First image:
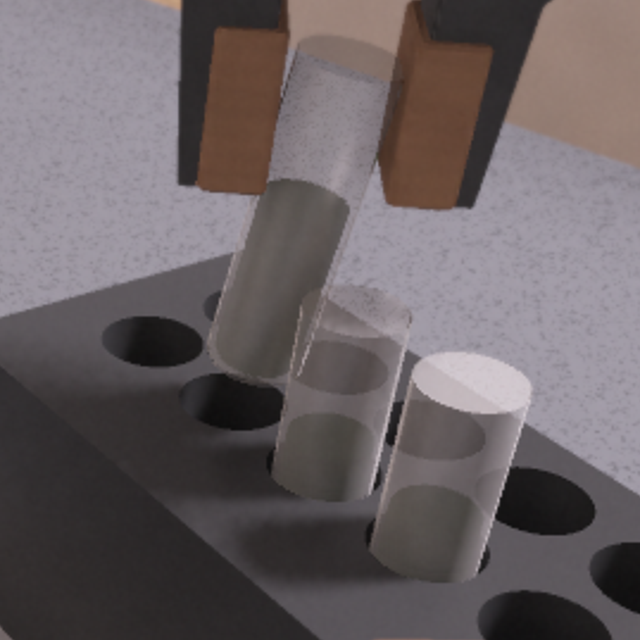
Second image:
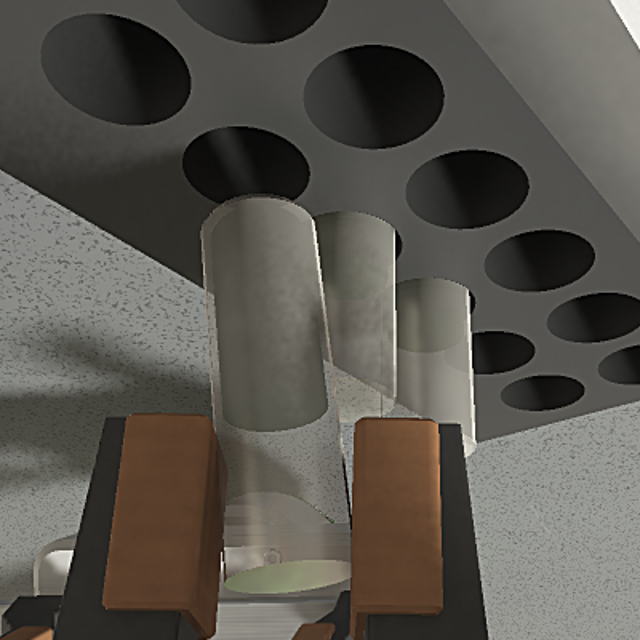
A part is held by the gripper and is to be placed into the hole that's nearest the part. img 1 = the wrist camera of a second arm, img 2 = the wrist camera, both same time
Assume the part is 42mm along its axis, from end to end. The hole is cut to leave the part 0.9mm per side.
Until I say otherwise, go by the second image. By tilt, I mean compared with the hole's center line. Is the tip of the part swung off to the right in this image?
No.
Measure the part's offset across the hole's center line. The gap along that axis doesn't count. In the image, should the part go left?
Yes
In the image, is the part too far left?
No
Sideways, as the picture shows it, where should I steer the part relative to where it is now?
Further left
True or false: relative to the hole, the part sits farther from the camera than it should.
True
